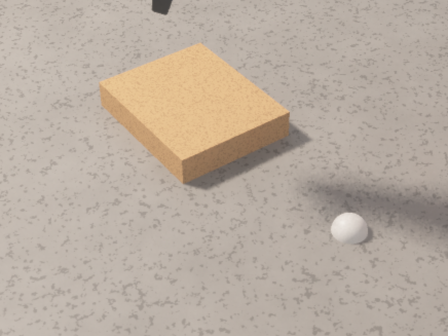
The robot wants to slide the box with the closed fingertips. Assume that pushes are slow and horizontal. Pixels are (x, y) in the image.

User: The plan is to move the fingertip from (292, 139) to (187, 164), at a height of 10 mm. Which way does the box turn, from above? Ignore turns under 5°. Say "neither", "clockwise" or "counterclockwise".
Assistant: clockwise
